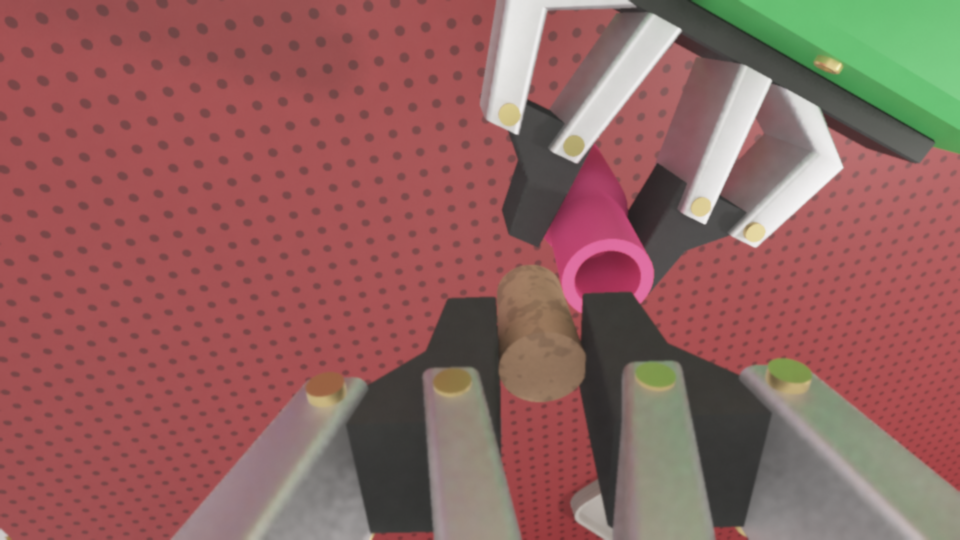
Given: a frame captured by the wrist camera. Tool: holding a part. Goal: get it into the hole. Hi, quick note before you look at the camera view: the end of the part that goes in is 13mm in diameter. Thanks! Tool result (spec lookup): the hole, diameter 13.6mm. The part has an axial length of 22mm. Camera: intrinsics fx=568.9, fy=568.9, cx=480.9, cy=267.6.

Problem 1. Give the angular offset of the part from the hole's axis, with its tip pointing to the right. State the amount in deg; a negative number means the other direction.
-1
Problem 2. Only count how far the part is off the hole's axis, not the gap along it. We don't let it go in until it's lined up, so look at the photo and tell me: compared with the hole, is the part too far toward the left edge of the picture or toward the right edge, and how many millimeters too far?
Toward the left edge, 15.4 mm
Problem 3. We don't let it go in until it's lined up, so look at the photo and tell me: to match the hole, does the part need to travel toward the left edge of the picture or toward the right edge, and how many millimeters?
Toward the right edge, 15.4 mm
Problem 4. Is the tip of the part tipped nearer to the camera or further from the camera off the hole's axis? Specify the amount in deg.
nearer, 1°
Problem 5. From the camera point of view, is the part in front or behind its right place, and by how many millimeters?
In front, 6.7 mm
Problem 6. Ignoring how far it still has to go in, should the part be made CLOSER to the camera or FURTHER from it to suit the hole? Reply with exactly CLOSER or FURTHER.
FURTHER
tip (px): x=529, y=292
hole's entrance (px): x=607, y=280
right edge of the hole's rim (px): x=640, y=271
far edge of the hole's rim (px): x=613, y=306
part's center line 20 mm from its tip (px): x=541, y=359
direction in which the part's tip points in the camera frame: [-0.02, -0.49, 0.87]
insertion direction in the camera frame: [0.00, -0.48, 0.88]
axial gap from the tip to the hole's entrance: 8.4 mm
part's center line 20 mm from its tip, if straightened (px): x=538, y=358
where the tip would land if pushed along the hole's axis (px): x=526, y=271
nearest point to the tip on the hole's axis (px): x=616, y=302
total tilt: 2°
